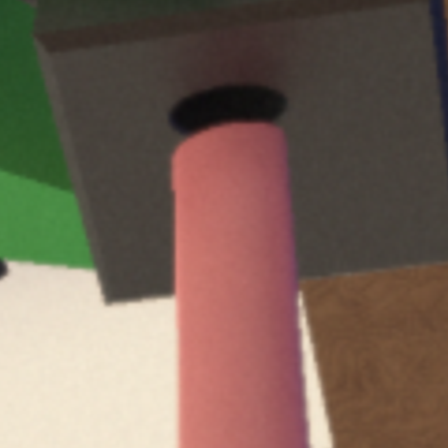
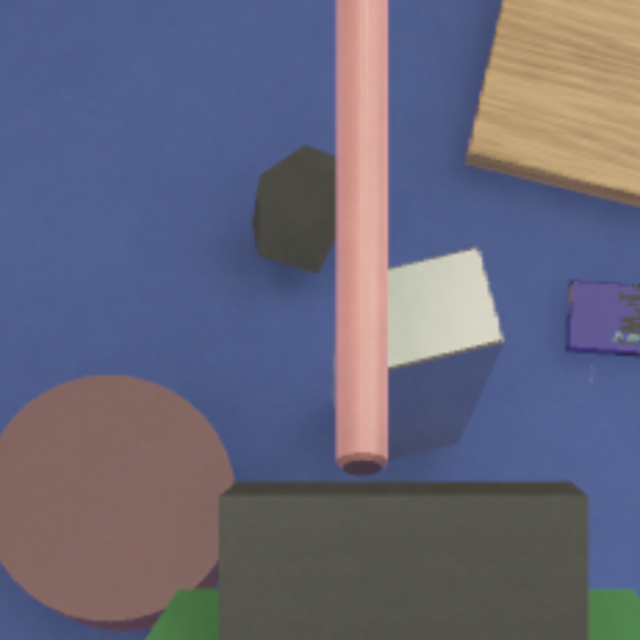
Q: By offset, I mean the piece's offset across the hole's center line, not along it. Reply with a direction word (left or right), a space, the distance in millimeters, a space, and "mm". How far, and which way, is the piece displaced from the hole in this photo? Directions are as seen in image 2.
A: right 2 mm
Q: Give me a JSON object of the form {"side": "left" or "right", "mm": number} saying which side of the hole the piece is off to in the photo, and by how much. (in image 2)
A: {"side": "right", "mm": 2}
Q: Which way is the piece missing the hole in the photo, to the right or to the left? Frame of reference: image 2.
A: It's missing it to the right.
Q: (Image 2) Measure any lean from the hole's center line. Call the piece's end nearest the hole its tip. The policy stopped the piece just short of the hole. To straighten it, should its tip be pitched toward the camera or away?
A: Its tip should be pitched away from the camera.
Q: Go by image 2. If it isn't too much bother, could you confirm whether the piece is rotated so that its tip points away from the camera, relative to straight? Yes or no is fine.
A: No
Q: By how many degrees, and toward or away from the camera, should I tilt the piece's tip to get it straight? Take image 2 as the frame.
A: 2 degrees, away from the camera.
